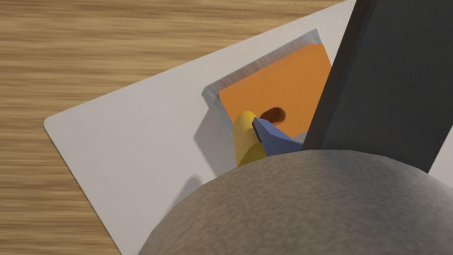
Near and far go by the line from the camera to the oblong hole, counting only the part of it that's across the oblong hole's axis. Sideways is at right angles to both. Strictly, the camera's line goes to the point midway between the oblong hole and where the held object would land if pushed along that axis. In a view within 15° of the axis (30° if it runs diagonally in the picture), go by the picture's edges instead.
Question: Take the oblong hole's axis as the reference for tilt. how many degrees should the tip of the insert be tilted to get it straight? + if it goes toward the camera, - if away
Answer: +8°
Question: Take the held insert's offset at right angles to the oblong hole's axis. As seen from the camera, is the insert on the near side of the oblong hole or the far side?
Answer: near
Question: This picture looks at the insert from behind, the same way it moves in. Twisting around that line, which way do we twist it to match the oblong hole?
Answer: Clockwise.
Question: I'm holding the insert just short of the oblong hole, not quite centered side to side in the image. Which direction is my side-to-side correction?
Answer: Rightward.
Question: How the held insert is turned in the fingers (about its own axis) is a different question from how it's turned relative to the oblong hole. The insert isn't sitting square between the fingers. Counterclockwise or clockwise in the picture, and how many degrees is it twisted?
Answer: Clockwise, 15°
